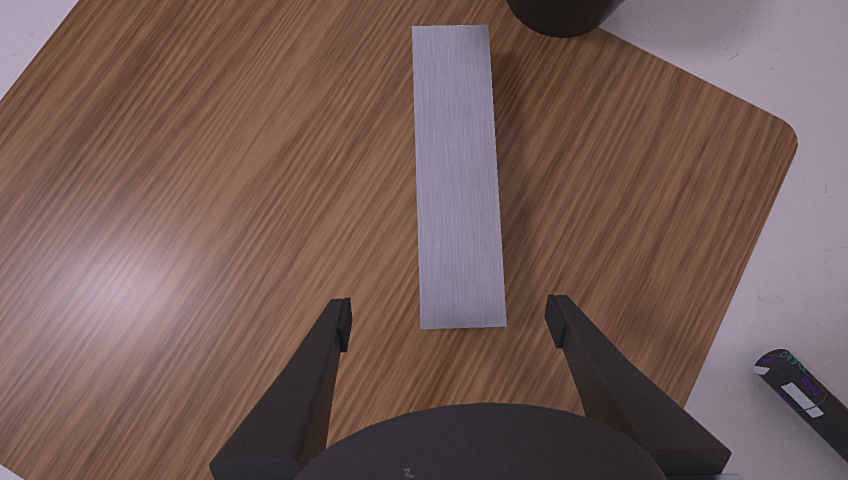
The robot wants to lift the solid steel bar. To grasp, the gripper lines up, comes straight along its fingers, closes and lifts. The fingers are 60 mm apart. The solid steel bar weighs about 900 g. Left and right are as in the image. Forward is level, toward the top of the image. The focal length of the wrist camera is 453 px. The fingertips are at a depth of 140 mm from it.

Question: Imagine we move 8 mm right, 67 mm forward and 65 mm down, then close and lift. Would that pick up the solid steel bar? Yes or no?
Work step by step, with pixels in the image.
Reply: Open fingertips: [392, 168] and [518, 166]
Their height above the table: 6 mm
Way in: clear.
The fingers overlap it by 27 mm from their tips.
Width at the pads: 34 mm
Once gripped, the pads press on it head-on.
Weight: about 900 g
Center of mass: [454, 176]
The pads can hold that.
Answer: Yes

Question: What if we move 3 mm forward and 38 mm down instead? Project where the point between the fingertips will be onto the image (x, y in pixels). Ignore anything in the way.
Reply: [442, 301]

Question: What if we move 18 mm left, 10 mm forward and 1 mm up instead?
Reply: [390, 272]

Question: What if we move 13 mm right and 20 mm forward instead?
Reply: [487, 243]

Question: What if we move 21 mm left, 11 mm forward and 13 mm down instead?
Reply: [383, 276]
